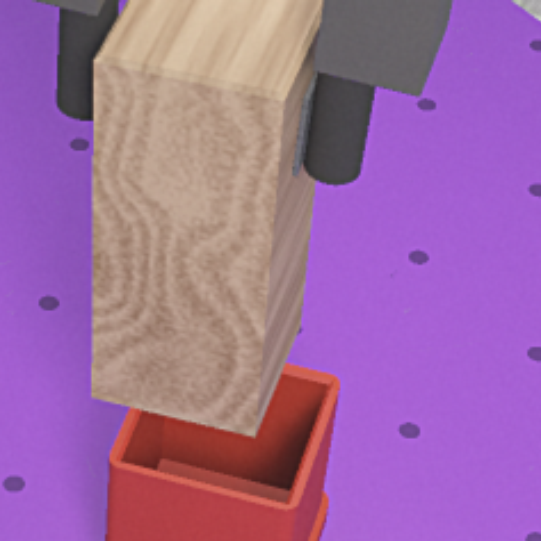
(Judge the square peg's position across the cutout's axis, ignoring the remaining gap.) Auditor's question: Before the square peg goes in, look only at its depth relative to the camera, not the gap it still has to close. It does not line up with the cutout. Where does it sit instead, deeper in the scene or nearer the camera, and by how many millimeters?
Deeper in the scene, 6 mm
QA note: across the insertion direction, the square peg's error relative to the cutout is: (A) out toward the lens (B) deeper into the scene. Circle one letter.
B
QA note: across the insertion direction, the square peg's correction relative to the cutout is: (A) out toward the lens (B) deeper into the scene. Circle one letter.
A
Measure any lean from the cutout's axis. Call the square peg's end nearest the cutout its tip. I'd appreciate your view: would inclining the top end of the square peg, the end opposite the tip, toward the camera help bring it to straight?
Yes
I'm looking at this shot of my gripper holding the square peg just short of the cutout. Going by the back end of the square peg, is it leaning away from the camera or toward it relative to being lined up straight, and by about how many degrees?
Away from the camera, 2°
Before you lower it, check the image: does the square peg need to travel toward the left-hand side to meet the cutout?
No
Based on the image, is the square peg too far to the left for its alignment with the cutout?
Yes
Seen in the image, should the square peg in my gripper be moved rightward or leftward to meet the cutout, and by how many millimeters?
Rightward, 8 mm
